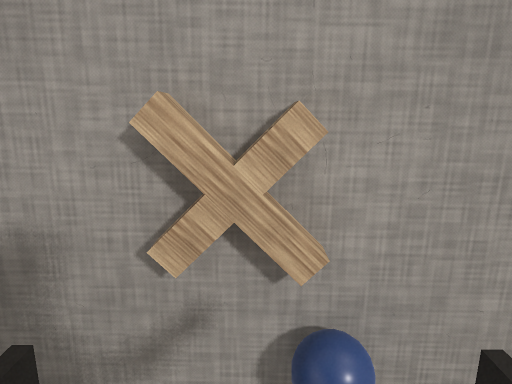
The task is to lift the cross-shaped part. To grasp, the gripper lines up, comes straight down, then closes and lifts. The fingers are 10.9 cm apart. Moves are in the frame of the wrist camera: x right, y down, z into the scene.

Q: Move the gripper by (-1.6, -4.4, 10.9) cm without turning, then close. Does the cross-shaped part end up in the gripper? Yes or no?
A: Yes

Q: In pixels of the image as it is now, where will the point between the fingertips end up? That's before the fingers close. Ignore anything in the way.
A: (227, 193)

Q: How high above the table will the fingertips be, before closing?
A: 1.4 cm

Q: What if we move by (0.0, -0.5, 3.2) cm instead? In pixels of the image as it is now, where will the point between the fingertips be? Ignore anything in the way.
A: (256, 308)

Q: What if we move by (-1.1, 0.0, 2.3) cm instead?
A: (221, 332)

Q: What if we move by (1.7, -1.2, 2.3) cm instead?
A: (310, 296)
